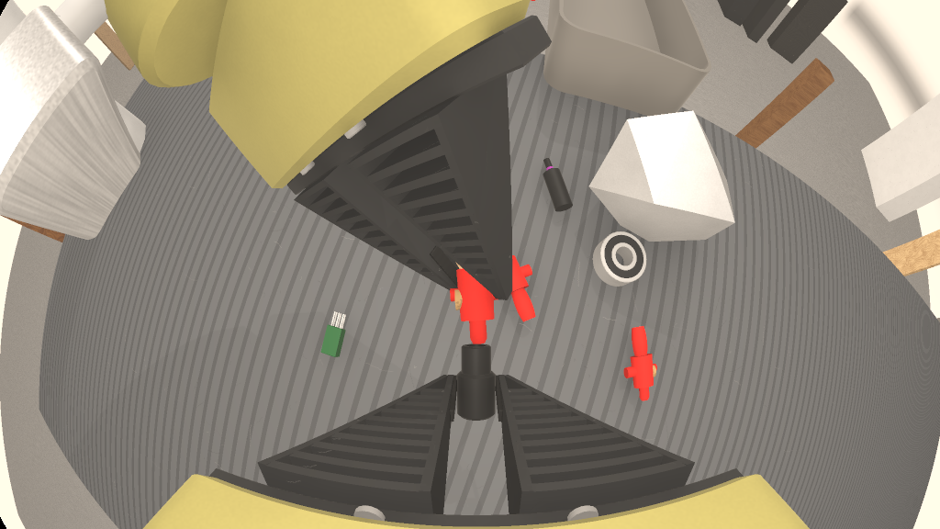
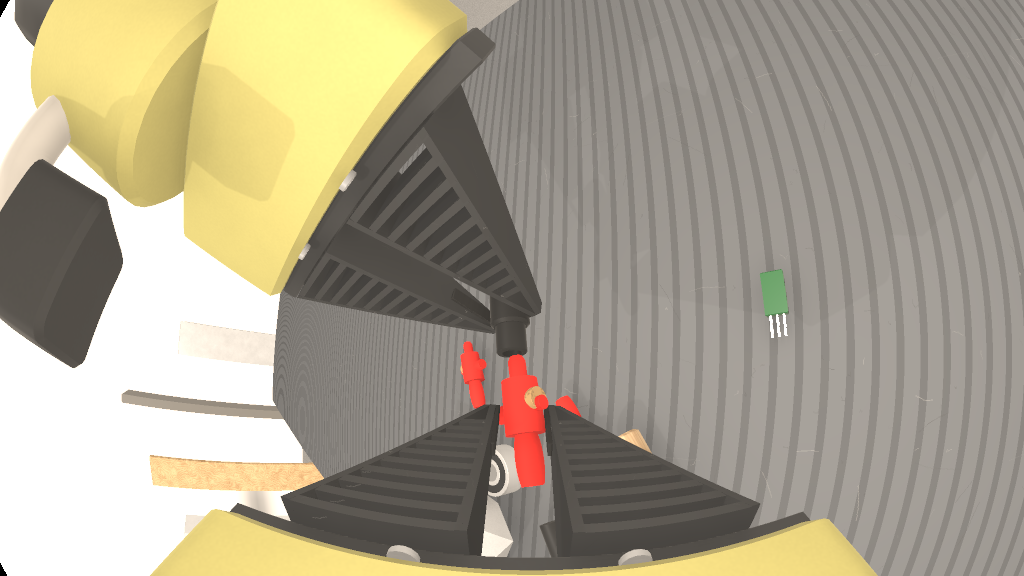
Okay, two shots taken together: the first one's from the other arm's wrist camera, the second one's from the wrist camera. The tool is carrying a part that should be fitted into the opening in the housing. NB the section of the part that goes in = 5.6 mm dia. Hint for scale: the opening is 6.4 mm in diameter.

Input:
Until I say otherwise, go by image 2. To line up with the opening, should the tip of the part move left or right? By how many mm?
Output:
Left, 1 mm

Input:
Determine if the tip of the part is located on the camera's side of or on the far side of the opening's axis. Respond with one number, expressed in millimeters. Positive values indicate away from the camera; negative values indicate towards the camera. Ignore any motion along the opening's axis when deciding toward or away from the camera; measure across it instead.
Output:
2

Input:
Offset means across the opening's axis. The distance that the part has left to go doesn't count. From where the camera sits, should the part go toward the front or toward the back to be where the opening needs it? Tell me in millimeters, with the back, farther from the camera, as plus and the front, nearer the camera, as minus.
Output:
-2 mm

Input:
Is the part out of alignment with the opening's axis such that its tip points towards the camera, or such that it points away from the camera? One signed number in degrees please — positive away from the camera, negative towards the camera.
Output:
1

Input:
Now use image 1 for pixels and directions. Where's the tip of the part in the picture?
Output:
[478, 343]

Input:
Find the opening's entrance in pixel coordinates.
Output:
[476, 345]

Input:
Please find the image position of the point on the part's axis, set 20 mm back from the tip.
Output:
[475, 283]

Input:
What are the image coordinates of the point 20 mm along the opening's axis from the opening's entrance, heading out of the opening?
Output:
[476, 284]

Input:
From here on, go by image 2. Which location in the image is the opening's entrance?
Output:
[512, 353]

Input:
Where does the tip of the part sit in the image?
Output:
[516, 356]

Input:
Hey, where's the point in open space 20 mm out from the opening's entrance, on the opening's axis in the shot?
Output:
[516, 417]

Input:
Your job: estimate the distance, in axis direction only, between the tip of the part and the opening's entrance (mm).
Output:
0 mm

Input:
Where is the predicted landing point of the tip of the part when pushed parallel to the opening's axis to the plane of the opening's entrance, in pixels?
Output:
[515, 355]

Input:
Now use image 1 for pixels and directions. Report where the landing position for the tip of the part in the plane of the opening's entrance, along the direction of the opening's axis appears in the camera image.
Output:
[478, 344]

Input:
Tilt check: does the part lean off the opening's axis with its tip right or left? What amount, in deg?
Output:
Right, 3 degrees

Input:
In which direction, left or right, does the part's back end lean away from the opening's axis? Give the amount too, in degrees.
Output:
Left, 3 degrees
